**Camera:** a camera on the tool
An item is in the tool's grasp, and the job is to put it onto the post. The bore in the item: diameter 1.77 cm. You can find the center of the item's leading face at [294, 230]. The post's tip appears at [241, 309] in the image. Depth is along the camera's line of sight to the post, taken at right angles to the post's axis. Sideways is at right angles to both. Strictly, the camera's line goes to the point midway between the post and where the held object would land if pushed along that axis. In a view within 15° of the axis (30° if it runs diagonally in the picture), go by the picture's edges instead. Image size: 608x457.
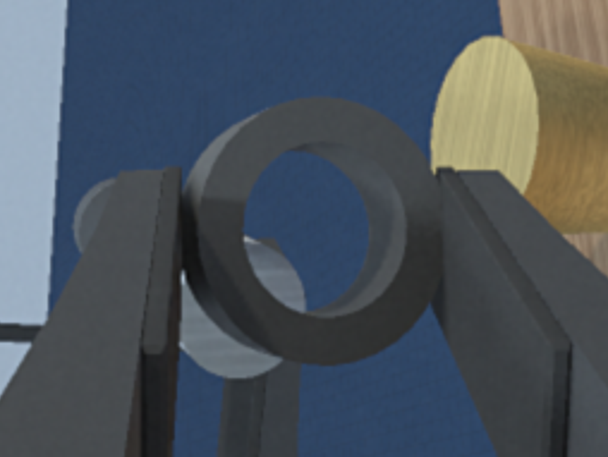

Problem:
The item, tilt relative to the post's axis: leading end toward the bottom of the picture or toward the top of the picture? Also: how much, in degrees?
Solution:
7 deg down
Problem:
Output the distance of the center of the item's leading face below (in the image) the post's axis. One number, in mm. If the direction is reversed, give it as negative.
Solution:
-11.1
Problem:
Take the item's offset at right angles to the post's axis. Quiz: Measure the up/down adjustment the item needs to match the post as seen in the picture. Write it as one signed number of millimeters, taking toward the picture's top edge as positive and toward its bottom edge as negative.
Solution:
-11.1 mm
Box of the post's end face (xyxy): [176, 242, 304, 378]
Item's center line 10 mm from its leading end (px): [323, 228]
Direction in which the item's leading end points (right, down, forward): [-0.27, 0.23, 0.94]
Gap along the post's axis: 21.8 mm
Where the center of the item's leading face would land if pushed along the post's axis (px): [244, 211]
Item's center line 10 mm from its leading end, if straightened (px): [323, 241]
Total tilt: 8 deg
